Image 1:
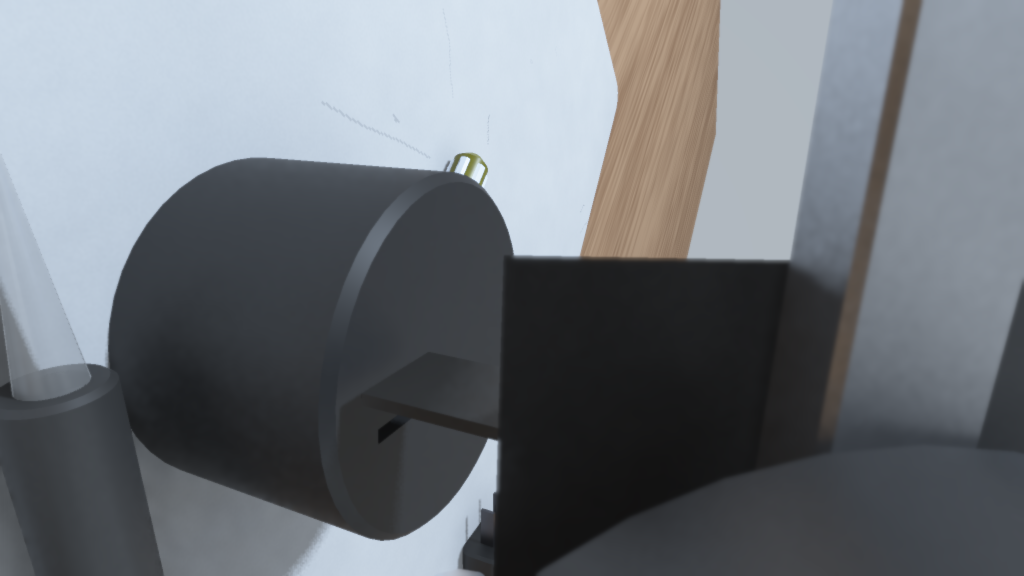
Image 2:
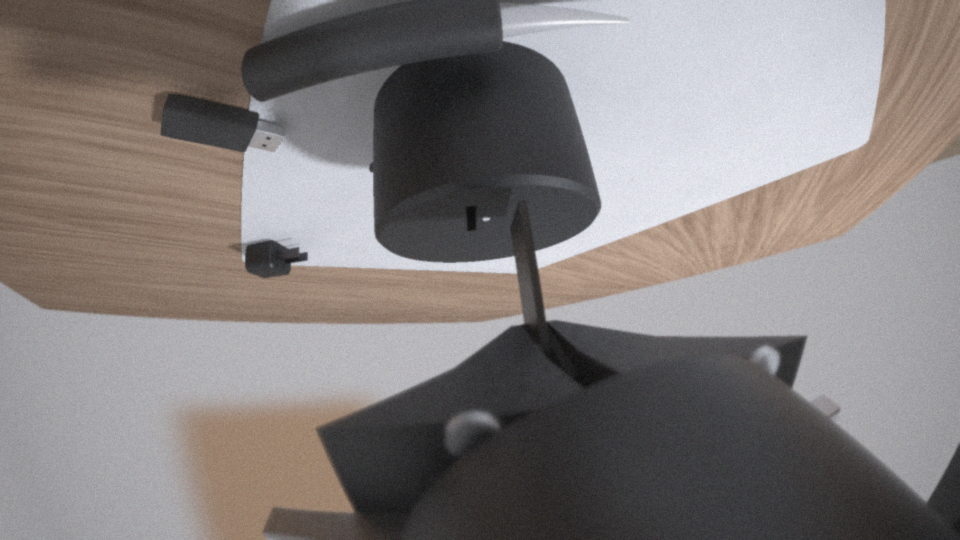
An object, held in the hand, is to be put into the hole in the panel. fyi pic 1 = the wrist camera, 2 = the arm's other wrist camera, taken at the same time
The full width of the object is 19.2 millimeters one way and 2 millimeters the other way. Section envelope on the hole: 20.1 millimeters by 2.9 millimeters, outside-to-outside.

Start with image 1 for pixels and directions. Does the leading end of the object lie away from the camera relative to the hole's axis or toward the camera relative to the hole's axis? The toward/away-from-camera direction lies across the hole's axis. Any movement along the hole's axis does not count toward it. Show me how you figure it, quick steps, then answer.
Image 1: tip at (397, 376), hole at (410, 412)
Image 2: tip at (517, 214), hole at (471, 219)
Let g be the gap along the axis, d the offset away from image 1's camera, and s the offset downward in image 1
s ≈ -5.5 mm
In image 1 it looks -3.7 mm out along the axis: 0.87 g + 0.49 d + 0.01 s = -3.7
In image 2 it looks 12.1 mm across the axis (right is positive): -0.54 d - 0.84 s = 12.1
Solving: g = 3.6 mm, d = -13.9 mm
Answer: Toward
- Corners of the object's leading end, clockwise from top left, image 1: (360, 393), (427, 351), (427, 361), (361, 405)
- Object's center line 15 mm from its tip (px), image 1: (477, 394)
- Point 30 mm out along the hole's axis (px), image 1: (561, 451)
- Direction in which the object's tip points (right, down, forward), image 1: [-0.91, -0.14, 0.38]
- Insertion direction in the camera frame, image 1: [-0.91, -0.14, 0.38]
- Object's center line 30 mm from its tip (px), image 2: (534, 329)
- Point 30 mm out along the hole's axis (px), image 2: (484, 324)
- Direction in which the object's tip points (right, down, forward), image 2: [-0.12, -0.97, 0.21]
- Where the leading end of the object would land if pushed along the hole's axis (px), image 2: (515, 202)
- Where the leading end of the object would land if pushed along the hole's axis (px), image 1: (379, 372)
